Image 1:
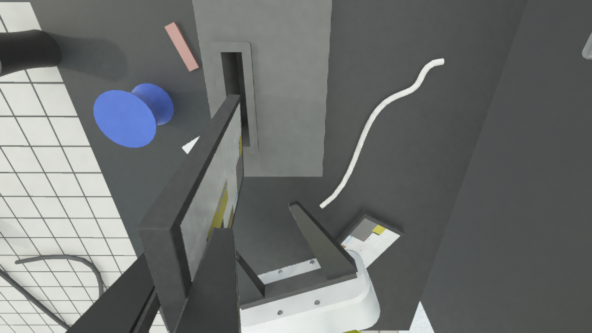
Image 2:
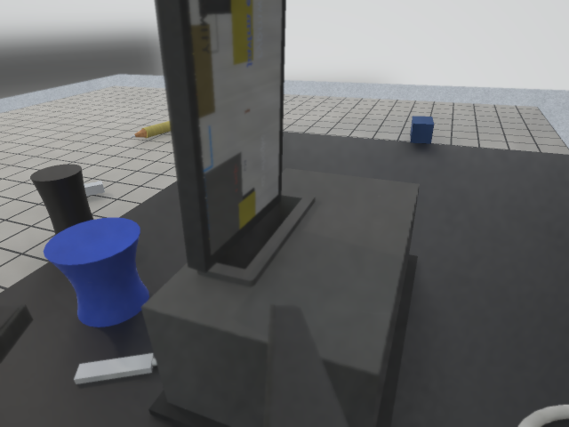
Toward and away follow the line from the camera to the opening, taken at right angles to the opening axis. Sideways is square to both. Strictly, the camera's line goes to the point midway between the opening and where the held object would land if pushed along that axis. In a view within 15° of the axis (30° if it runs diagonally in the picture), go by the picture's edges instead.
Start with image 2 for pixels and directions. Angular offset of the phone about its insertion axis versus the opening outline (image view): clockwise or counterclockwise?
clockwise

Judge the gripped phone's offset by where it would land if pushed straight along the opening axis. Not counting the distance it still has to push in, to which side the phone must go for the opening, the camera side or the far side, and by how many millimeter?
To the far side, 17.9 mm.

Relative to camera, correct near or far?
Far

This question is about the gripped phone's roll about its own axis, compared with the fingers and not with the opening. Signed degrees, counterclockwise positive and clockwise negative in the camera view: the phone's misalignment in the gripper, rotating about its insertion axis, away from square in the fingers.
-3°

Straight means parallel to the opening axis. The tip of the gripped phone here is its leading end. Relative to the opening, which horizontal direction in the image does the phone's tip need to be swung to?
Right

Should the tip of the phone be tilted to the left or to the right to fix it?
The tip should be tilted to the right.

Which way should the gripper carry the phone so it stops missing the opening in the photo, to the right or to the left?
It should carry it to the right.

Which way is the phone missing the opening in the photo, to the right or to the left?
It's missing it to the left.

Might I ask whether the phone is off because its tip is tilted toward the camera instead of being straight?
No

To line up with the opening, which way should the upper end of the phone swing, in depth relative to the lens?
Away from the lens

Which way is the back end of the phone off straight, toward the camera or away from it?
Toward the camera, by 2°.
